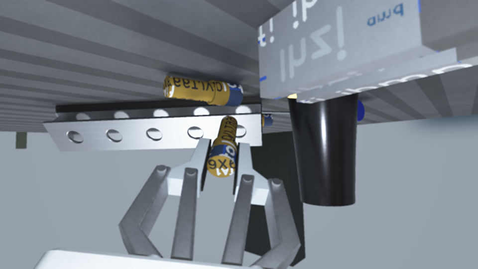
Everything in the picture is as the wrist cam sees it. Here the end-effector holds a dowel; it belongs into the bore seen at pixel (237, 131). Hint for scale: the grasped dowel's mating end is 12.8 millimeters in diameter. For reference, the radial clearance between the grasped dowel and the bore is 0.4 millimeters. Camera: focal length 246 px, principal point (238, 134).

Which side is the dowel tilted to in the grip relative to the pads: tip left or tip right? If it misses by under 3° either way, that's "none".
none
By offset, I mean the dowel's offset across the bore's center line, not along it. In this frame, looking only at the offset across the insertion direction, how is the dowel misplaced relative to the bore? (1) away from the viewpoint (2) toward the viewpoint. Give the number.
2
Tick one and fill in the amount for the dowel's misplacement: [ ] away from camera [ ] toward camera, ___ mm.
Toward camera, 20 mm
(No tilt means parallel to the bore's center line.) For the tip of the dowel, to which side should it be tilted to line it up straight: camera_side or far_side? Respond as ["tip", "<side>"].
["tip", "camera_side"]
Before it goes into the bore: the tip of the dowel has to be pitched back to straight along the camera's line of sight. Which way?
Toward the lens
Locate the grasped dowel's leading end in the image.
(229, 123)
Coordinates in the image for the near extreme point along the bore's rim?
(238, 125)
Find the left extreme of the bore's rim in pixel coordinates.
(230, 130)
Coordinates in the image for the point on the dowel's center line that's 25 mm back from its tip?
(225, 141)
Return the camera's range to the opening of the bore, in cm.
21.2 cm
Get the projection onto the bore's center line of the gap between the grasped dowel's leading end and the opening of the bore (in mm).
19
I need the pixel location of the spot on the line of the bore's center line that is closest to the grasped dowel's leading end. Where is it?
(236, 144)
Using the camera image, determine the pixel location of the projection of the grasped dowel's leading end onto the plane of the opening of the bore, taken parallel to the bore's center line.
(231, 110)
